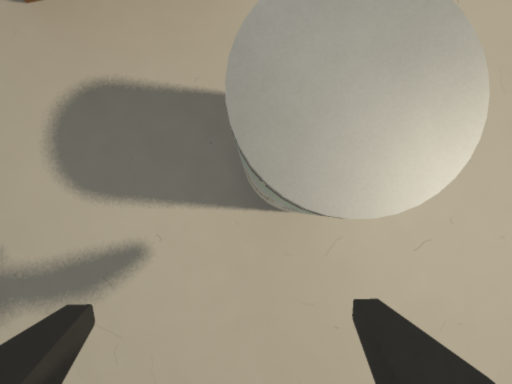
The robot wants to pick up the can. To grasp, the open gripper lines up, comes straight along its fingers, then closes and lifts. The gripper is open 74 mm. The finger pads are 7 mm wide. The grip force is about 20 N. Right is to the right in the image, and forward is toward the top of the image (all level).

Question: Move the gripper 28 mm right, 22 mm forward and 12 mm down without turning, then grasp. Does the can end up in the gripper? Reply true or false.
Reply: false

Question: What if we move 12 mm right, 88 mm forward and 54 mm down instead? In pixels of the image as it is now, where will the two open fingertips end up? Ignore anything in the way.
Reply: (180, 77) and (345, 73)
